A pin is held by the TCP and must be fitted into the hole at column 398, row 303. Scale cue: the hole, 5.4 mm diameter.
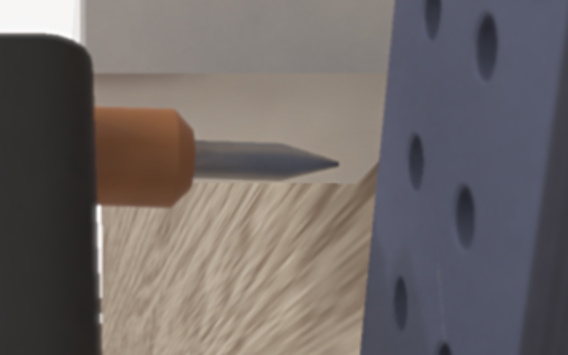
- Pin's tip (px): (338, 164)
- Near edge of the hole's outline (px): (406, 305)
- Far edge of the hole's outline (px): (391, 301)
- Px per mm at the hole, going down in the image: 10.2
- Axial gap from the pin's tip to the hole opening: 3.0 mm
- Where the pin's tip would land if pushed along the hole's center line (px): (366, 164)
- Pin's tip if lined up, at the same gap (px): (367, 303)
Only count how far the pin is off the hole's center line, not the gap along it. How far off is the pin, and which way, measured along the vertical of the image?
14.3 mm toward the top
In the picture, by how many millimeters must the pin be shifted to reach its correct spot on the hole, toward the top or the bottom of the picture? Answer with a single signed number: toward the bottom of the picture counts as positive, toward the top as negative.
+14.3 mm
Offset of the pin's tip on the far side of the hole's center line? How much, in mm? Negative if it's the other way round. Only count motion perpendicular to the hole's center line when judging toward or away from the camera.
11.7
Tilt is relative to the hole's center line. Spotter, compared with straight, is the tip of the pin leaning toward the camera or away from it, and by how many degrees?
Away from the camera, 2°
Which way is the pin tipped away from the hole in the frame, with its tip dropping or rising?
dropping
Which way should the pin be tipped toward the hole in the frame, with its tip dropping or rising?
rising
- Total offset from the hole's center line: 18.5 mm
